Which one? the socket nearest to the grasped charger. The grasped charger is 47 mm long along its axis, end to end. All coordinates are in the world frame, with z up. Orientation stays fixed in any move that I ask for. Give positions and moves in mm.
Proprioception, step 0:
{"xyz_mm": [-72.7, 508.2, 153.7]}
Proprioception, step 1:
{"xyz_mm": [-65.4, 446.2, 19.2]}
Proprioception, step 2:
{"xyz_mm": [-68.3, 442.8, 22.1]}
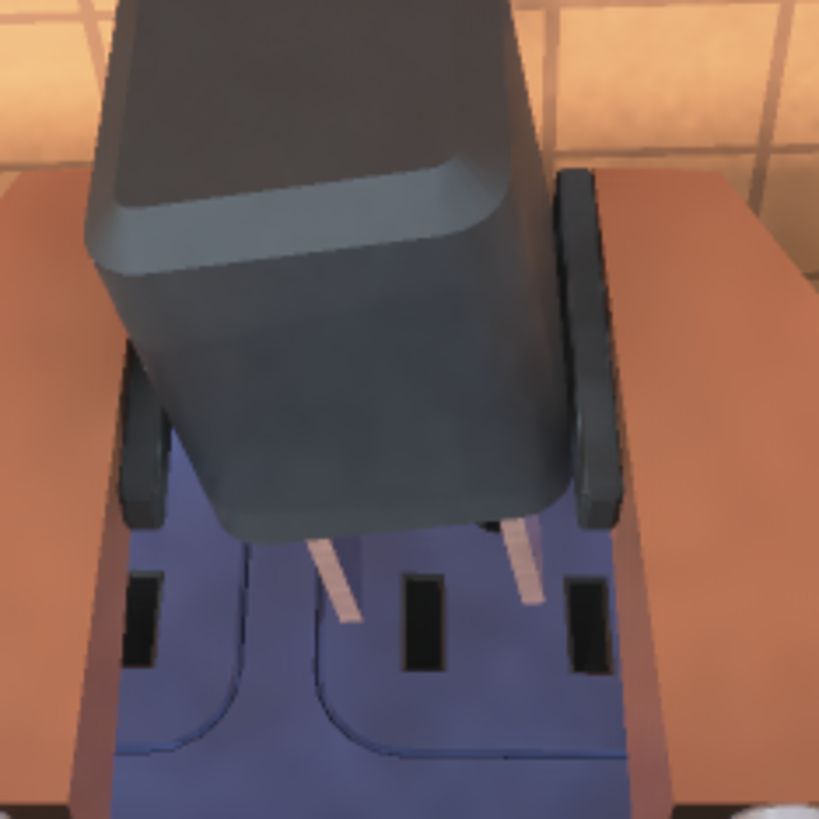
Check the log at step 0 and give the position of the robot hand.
[-72.7, 508.2, 153.7]
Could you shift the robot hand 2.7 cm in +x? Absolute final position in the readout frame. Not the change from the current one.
[-41.3, 442.8, 22.1]
